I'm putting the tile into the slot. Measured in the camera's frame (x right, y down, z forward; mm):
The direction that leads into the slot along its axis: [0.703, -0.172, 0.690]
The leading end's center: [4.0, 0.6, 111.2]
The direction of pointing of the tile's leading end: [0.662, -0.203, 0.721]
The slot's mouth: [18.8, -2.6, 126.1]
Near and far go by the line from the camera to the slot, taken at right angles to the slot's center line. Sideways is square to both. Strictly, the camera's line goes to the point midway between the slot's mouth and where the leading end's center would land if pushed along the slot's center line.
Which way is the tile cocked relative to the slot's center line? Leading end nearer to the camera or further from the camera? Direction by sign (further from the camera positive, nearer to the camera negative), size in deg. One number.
3

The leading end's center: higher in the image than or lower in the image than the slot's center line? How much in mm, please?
Higher, 0.4 mm

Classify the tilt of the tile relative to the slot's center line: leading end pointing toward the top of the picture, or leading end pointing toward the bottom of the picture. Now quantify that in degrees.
Up, 2°
